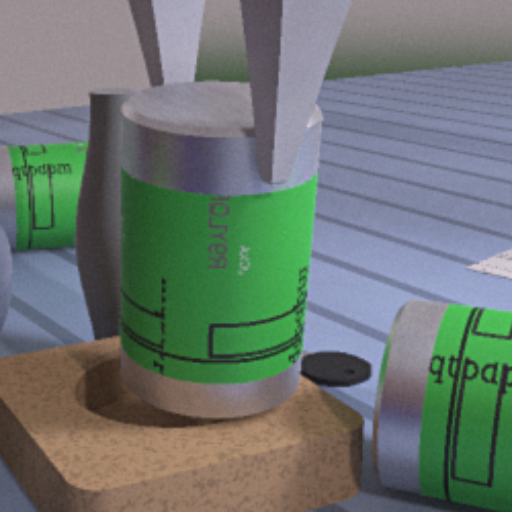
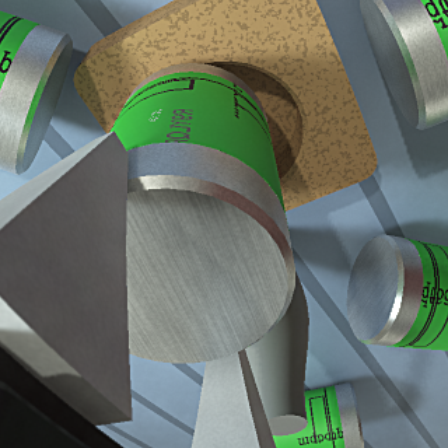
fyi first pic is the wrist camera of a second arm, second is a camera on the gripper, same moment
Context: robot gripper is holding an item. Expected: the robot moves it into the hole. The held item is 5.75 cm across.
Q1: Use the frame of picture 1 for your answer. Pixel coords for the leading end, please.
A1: [209, 375]

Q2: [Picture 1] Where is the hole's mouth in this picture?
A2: [170, 381]

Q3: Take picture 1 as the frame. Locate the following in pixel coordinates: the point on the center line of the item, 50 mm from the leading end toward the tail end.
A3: [215, 231]

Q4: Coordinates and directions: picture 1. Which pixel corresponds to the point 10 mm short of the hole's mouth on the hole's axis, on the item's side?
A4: [170, 353]

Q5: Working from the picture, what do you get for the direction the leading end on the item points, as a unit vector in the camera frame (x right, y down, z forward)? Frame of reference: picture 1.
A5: [-0.01, 0.92, 0.40]

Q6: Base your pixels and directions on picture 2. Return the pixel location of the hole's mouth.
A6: [225, 139]

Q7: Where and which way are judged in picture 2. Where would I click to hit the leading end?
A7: [193, 133]

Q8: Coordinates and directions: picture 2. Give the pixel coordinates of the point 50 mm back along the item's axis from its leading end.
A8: [184, 200]

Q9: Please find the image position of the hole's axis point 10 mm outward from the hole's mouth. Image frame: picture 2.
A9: [226, 152]

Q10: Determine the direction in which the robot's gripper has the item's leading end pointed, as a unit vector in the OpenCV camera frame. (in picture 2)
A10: [0.04, -0.50, 0.87]

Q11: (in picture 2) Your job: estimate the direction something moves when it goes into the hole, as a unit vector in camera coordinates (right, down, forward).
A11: [0.01, -0.59, 0.81]

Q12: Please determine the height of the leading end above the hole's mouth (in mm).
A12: 4.6 mm

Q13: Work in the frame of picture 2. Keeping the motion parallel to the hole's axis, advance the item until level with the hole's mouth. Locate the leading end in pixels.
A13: [194, 127]

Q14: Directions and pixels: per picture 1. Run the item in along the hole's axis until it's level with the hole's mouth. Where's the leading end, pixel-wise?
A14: [209, 388]

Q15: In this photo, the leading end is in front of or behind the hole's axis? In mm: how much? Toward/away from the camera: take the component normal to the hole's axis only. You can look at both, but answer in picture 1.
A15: in front, 5.4 mm

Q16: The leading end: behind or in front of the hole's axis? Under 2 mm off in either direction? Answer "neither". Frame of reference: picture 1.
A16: in front

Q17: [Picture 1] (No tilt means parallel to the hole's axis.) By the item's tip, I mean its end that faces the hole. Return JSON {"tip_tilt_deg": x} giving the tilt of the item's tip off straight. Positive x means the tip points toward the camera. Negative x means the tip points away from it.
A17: {"tip_tilt_deg": -6}

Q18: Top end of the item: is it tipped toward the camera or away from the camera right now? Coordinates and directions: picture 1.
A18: toward

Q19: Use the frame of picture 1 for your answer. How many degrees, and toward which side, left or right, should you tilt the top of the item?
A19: 2 degrees, left

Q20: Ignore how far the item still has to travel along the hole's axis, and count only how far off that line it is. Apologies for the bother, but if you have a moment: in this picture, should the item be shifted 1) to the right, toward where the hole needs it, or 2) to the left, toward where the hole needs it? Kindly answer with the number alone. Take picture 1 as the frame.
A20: 2

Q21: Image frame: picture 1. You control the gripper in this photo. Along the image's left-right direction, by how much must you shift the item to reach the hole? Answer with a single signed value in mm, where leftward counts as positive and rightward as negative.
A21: +12.6 mm

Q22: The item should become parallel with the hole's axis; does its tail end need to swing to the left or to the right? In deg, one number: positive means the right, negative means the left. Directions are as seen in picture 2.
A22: 2

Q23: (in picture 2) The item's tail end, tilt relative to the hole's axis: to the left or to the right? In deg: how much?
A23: left, 2°
